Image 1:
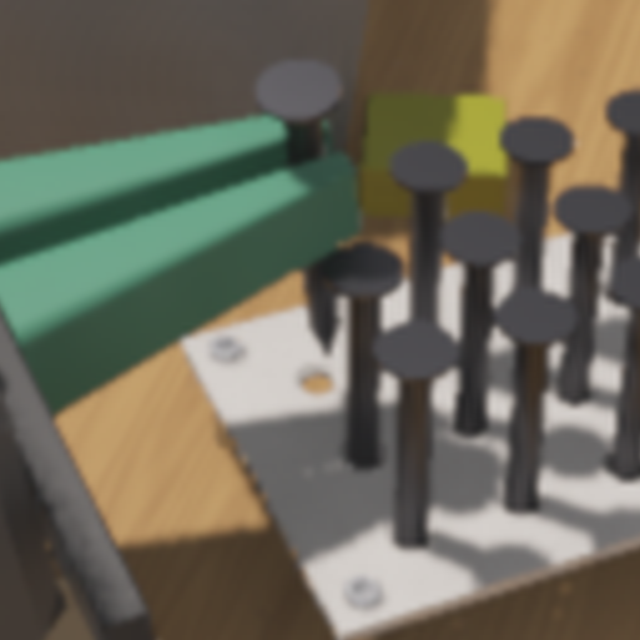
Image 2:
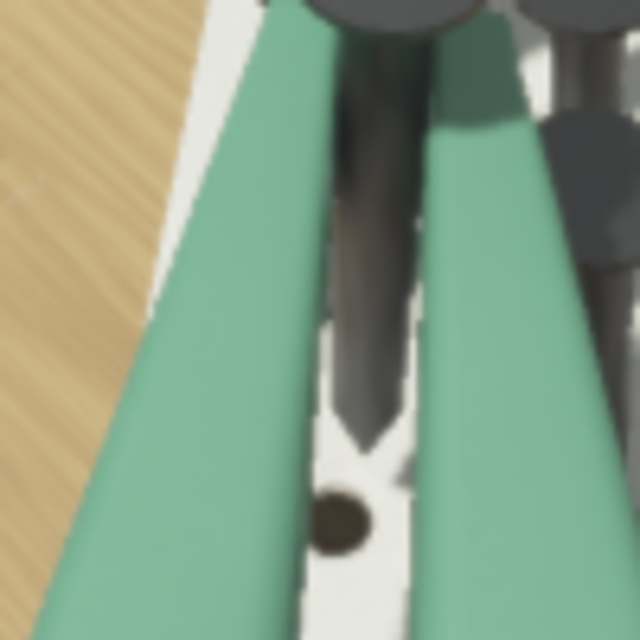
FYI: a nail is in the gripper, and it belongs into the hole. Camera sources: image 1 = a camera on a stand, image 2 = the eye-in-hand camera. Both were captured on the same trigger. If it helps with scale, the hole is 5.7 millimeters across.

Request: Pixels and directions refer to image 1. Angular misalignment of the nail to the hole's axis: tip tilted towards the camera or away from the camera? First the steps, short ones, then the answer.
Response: Tip at (328, 356)
50 mm back along its center line: (302, 125)
If it were straight, that would be at (326, 97)
The difference has a component of 26.0 px towards the camera
At about 4.3 px/mm, that's 26.0 / 4.3 = 6.0 mm
Its top leans asin(6.0 / 50) = 7° that way, so its tip points away from the camera
=> away
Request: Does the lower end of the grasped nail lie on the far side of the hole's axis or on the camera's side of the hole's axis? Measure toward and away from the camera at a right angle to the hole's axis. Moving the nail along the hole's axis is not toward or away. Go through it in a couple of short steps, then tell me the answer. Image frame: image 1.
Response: Image 1: tip at (328, 356), hole at (318, 378)
Image 2: tip at (364, 452), hole at (335, 511)
Let g be the gap along the axis, d the offset away from image 1's camera, and s the offset to the right in image 1
s ≈ 1.6 mm
In image 1 it looks 3.3 mm out along the axis: 0.73 g + 0.69 d = 3.3
In image 2 it looks 2.5 mm across the axis (right is positive): -0.84 d + 0.55 s = 2.5
Solving: g = 6.3 mm, d = -1.9 mm
=> camera's side
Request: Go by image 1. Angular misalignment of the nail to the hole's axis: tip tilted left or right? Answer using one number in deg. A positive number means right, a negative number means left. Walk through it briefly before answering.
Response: Tip at (328, 356)
50 mm back along its center line: (302, 125)
If it were straight, that would be at (326, 97)
The difference has a component of 23.8 px left
At about 7.17 px/mm, that's 23.8 / 7.17 = 3.3 mm
Its top leans asin(3.3 / 50) = 4° that way, so its tip points right
=> 4
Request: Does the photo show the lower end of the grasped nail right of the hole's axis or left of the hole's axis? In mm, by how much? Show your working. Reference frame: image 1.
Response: Tip at (328, 356), hole at (318, 378)
Gap along the axis ≈ 6.5 mm
Pushed straight in, it lands at (328, 386)
Its miss has a component of 9.8 px right
Scale that way ≈ 6.31 px/mm
Offset = 9.8 / 6.31 = 1.6 mm
=> right, 1.6 mm
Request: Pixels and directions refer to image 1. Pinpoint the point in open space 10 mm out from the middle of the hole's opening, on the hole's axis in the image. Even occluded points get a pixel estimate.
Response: (318, 331)
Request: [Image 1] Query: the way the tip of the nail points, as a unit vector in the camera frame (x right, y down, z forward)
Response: [0.01, 0.62, 0.78]
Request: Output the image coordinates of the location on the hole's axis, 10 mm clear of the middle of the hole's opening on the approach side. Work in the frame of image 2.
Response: (326, 429)
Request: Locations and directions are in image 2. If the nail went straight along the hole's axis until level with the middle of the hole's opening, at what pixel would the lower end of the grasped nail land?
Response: (369, 504)
